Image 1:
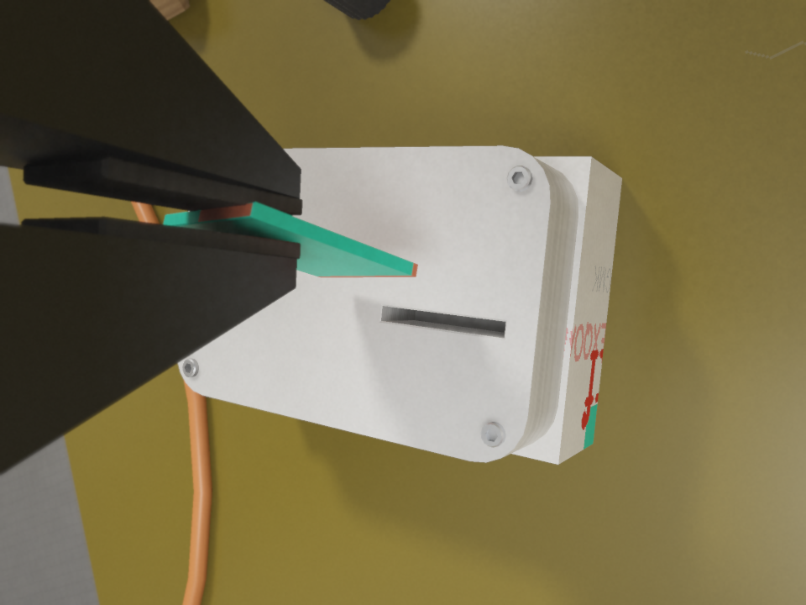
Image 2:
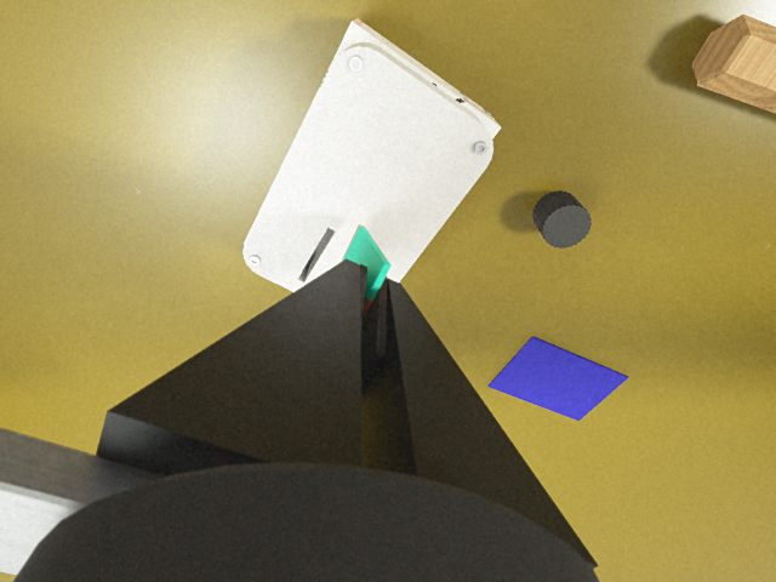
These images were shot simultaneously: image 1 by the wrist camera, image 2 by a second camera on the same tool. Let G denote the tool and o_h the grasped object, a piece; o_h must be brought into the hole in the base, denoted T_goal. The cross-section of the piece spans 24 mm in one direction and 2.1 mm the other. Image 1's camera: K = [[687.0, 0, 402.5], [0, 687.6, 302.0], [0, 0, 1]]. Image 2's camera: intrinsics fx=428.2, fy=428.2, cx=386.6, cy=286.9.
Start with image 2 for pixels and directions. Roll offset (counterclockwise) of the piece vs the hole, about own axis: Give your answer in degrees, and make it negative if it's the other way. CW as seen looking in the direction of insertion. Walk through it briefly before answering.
Across its leading end, its midline runs from [331, 288] to [361, 224]
Matched to the hole, that would run from [329, 287] to [363, 225]
So it's rolled about 3° counterclockwise
Answer: 3

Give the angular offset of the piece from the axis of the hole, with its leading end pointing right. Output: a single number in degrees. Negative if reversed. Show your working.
Leading end at [345, 257]
30 mm back along its center line: [366, 299]
If it were straight, that would be at [335, 312]
The difference has a component of 26.3 px right
At about 3.71 px/mm, that's 26.3 / 3.71 = 7.1 mm
Its back end leans asin(7.1 / 30) = 14° that way, so its leading end points left
Answer: -14

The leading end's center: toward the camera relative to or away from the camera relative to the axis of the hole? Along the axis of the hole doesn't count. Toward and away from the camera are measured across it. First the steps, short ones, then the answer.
Image 2: leading end at [345, 257], hole at [315, 256]
Image 1: leading end at [367, 271], hole at [439, 321]
Let g be the gap along the axis, d the offset away from image 2's camera, and s the offset to the right in image 2
s ≈ 9.9 mm
In image 2 it looks -2.8 mm out along the axis: 0.52 g + 0.85 d - 0.05 s = -2.8
In image 1 it looks 12.3 mm out along the axis: 0.47 g - 0.88 d + 0.11 s = 12.3
Solving: g = 8.8 mm, d = -8.1 mm
Answer: toward

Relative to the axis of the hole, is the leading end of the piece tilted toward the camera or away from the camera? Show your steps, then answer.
Leading end at [345, 257]
30 mm back along its center line: [366, 299]
If it were straight, that would be at [335, 312]
The difference has a component of 16.5 px toward the camera
At about 2.99 px/mm, that's 16.5 / 2.99 = 5.5 mm
Its back end leans asin(5.5 / 30) = 11° that way, so its leading end points away from the camera
Answer: away

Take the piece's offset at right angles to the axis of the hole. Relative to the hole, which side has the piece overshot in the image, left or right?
Right

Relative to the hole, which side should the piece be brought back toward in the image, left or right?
Left
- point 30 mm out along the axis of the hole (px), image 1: [338, 323]
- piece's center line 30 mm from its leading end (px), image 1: [216, 219]
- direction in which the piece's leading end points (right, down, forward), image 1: [0.68, 0.21, 0.70]
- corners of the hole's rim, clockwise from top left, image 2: [328, 227], [335, 231], [304, 283], [297, 279]
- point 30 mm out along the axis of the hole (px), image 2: [299, 307]
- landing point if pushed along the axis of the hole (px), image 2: [348, 244]
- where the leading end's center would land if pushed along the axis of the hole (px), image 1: [393, 274]

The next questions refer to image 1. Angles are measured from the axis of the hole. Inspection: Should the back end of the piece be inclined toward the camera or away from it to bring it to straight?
The back end should be inclined 13° toward the camera.

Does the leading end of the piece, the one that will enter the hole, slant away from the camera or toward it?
toward
